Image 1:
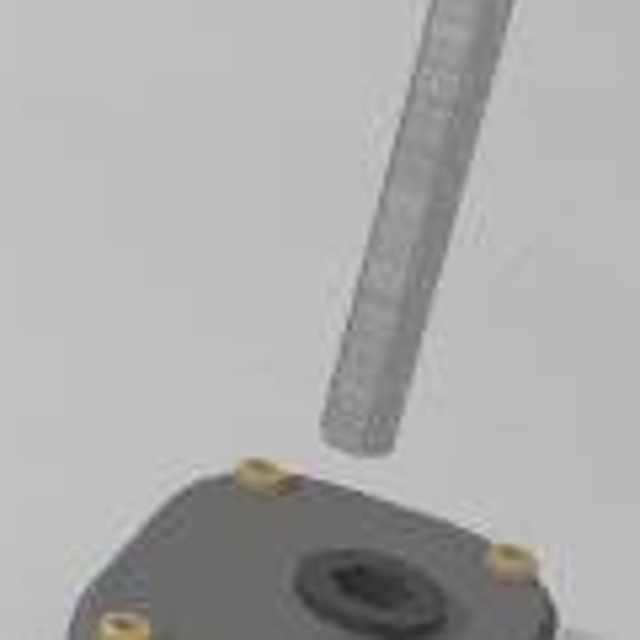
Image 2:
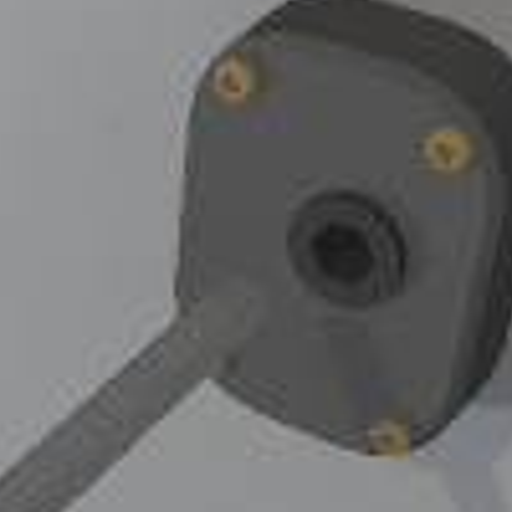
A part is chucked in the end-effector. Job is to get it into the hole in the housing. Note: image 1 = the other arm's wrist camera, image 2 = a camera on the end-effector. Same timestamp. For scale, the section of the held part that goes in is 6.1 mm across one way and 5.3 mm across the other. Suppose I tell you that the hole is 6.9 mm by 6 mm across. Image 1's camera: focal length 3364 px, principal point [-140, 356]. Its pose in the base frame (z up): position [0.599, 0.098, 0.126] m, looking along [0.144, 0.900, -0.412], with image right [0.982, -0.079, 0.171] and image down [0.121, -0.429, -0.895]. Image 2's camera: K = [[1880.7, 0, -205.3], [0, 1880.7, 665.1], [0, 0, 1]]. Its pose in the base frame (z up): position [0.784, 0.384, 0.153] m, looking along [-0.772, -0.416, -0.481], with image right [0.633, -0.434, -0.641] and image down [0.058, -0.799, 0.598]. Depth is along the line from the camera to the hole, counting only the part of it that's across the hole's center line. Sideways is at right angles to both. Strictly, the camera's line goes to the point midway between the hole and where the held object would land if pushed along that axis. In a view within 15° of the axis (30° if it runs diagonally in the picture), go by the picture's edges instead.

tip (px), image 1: [354, 442]
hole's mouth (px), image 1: [372, 586]
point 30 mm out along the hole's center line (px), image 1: [468, 229]
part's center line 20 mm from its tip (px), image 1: [420, 197]
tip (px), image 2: [242, 301]
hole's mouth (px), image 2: [342, 254]
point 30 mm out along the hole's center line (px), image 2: [169, 424]
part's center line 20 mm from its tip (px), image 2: [122, 411]
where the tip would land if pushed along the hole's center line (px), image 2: [303, 242]
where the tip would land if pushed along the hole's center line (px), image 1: [321, 570]

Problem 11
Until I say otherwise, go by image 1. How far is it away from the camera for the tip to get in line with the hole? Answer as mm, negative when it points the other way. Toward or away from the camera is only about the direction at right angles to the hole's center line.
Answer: -0.4

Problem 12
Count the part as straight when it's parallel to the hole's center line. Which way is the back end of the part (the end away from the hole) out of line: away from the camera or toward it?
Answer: Away from the camera

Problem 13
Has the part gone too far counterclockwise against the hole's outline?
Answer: No

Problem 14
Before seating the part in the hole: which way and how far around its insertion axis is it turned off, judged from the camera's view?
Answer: clockwise 11°

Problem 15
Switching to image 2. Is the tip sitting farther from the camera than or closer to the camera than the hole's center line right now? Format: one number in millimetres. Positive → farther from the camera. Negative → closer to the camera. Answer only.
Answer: 2.4

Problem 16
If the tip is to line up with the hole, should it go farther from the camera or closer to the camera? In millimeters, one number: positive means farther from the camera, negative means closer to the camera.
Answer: -2.4
